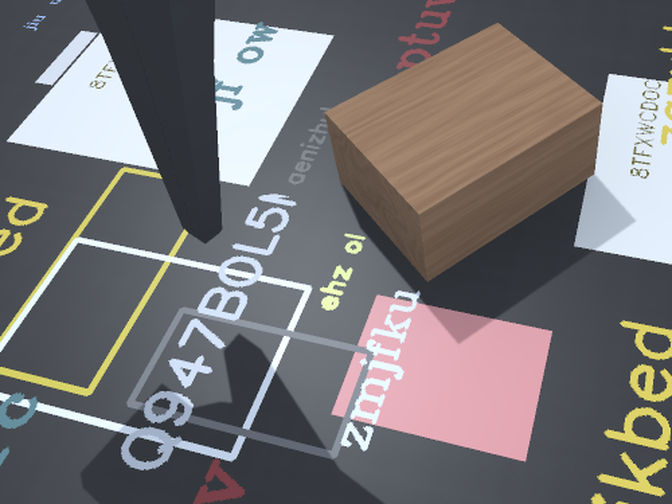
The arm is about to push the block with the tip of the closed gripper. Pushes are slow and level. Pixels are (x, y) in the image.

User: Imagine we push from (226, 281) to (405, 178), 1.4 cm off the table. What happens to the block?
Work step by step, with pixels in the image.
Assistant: In the image, it goes mostly right.
The center of mass is at (464, 144).
The push's line passes through the center of mass.
Pushing right, through the center of mass, slides it with almost no turn.
Answer: It slides along with almost no turn.
